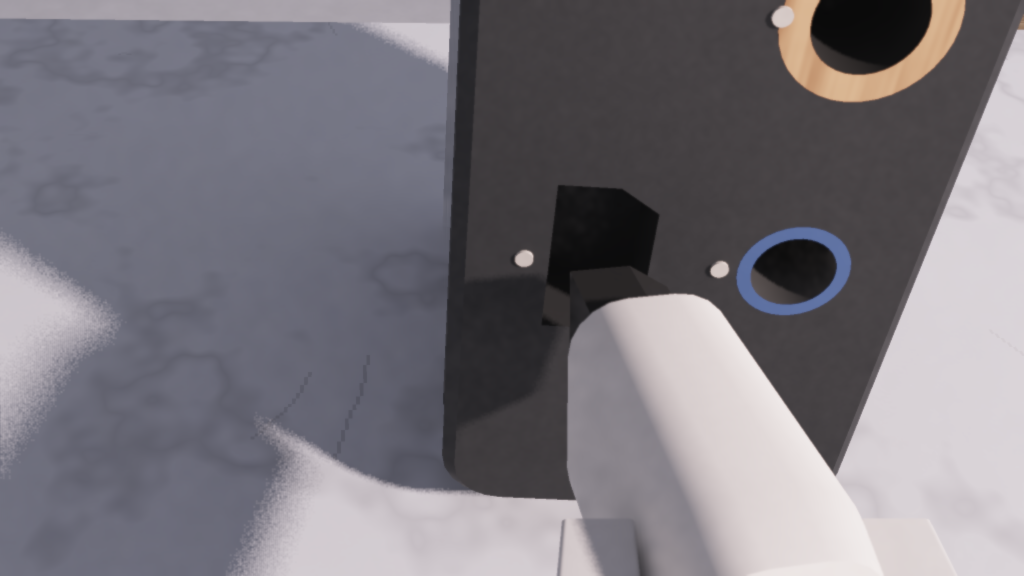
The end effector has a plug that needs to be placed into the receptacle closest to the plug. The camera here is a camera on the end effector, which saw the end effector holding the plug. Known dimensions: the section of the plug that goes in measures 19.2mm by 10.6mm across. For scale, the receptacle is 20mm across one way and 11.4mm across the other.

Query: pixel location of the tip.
(616, 344)
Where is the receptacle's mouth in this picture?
(599, 261)
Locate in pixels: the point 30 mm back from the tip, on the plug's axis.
(704, 524)
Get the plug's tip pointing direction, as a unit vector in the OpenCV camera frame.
[-0.16, -0.46, 0.87]
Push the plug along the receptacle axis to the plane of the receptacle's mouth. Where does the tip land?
(611, 294)
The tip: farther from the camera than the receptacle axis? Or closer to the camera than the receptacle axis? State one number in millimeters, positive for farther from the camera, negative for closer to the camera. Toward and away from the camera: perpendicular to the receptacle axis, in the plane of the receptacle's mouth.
5.1
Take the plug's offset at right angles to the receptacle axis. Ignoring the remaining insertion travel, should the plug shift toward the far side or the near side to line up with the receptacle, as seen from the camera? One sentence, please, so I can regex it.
It should shift toward the near side.
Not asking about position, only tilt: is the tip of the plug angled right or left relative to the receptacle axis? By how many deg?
Left, 11°
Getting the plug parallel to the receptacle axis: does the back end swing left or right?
Left
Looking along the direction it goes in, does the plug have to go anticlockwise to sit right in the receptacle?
No
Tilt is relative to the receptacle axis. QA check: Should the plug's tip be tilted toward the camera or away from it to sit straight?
The tip should be tilted 11° toward the camera.
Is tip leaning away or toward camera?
away
